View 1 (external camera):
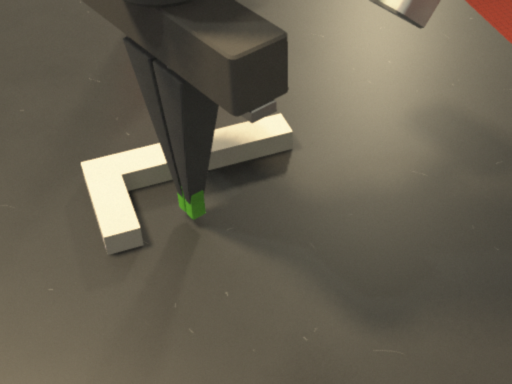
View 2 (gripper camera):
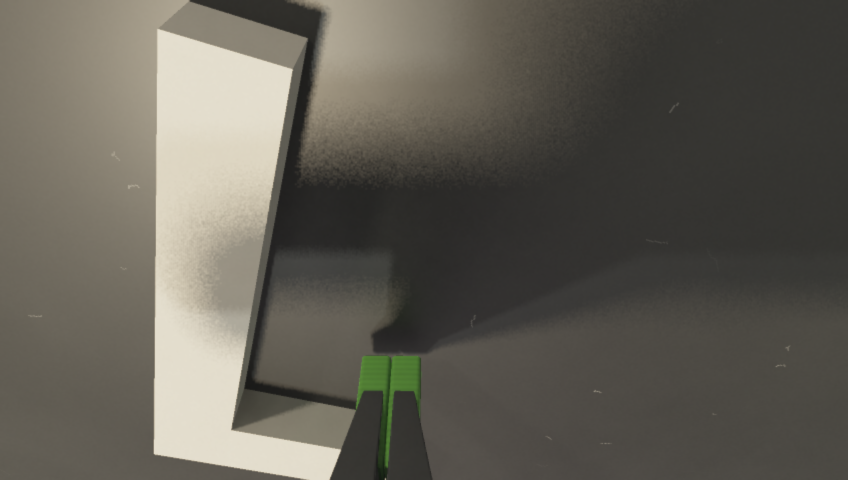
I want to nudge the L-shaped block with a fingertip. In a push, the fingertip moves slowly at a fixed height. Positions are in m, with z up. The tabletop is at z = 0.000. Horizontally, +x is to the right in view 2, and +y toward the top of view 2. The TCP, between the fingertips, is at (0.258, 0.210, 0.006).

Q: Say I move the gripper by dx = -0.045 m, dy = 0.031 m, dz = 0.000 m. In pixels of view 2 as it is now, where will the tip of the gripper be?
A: (174, 270)

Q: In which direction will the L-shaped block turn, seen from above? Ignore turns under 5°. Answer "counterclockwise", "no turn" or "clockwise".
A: counterclockwise

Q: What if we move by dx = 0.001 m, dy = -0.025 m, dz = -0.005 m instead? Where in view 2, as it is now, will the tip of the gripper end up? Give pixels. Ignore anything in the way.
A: (398, 406)

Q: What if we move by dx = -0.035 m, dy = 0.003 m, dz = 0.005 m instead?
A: (243, 374)
